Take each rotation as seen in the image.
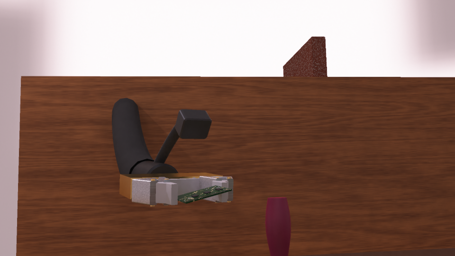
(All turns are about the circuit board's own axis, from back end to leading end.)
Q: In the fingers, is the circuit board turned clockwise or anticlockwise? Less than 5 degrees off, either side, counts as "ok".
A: anticlockwise

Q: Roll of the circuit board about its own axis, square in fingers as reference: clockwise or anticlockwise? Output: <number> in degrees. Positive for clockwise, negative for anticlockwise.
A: -12

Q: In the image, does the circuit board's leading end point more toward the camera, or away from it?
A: toward
